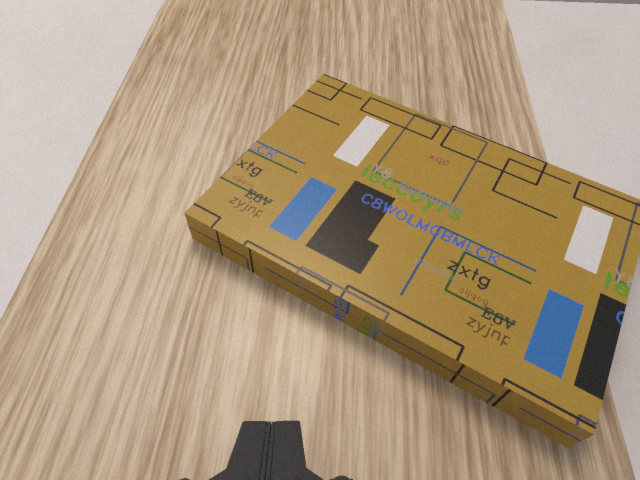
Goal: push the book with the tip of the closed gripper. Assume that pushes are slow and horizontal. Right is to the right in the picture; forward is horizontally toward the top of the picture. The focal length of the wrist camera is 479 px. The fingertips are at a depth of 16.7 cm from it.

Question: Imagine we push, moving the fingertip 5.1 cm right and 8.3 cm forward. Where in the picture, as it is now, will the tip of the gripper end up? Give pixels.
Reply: (395, 255)

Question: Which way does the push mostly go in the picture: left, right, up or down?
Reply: up

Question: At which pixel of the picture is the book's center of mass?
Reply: (420, 221)

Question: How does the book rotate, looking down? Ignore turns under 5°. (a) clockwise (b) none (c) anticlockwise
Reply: b

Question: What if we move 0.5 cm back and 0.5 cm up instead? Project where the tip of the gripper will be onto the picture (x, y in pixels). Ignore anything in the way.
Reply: (269, 462)

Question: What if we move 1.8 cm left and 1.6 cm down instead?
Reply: (225, 459)

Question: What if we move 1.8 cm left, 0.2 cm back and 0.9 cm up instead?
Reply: (214, 449)
